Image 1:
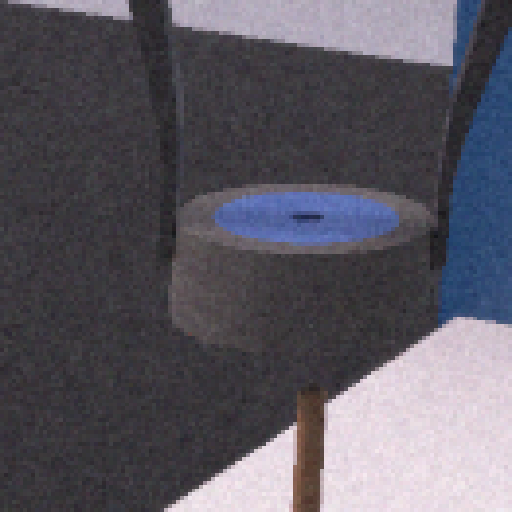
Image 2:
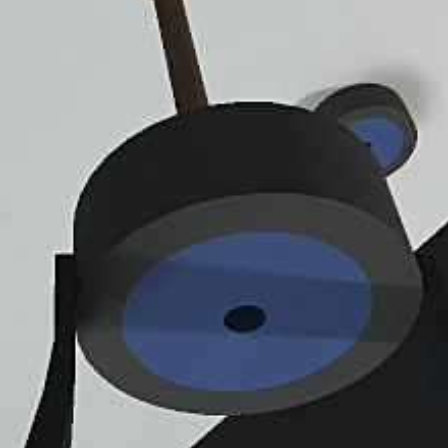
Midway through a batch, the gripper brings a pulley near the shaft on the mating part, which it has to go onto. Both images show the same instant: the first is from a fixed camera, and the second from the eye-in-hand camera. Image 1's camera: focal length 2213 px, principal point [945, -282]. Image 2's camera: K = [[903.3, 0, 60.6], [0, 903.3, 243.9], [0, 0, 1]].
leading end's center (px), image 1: [299, 313]
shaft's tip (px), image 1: [313, 387]
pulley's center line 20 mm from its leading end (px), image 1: [307, 220]
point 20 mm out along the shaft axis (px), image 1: [317, 293]
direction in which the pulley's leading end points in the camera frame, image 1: [-0.10, 0.99, 0.05]
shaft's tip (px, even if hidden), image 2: [199, 139]
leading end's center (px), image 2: [227, 224]
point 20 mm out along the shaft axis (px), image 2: [217, 218]
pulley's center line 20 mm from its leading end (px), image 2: [244, 315]
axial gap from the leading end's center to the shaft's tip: 12.9 mm
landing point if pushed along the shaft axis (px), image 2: [215, 174]
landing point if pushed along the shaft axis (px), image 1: [296, 373]
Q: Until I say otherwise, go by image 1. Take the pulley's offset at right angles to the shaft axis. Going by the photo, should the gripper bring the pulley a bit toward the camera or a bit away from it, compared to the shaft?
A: A bit toward the camera, 8.0 mm.
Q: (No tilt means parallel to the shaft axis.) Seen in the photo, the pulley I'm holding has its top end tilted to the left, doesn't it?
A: No
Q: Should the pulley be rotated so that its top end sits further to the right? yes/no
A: no
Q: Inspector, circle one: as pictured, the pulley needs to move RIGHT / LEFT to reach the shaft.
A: Right
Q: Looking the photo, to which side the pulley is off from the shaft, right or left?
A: Left
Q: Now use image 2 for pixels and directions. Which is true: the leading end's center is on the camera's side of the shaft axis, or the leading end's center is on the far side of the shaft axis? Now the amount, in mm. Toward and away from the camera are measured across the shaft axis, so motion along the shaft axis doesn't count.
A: far side, 8.6 mm
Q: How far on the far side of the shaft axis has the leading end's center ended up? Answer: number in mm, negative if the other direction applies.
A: 8.6
